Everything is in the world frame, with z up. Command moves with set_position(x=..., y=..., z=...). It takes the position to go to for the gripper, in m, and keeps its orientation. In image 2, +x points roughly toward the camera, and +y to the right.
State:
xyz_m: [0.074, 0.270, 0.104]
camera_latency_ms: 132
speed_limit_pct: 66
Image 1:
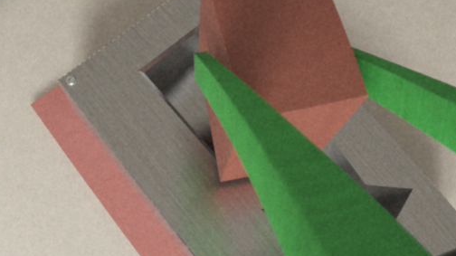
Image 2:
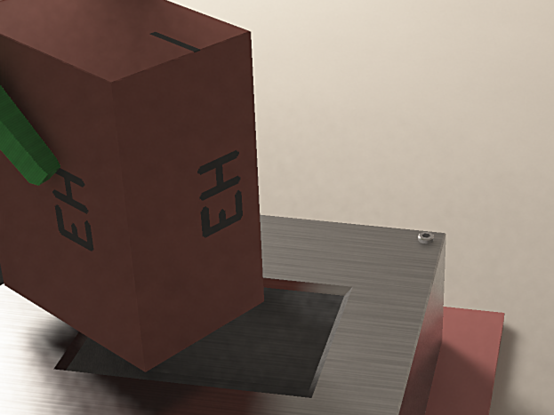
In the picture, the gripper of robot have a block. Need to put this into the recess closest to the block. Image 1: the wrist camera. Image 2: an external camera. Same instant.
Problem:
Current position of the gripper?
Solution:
[0.074, 0.270, 0.104]

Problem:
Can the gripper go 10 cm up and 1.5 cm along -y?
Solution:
set_position(x=0.074, y=0.255, z=0.204)

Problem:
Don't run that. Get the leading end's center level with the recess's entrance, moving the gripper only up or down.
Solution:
set_position(x=0.074, y=0.270, z=0.096)

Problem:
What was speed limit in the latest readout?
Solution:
66%
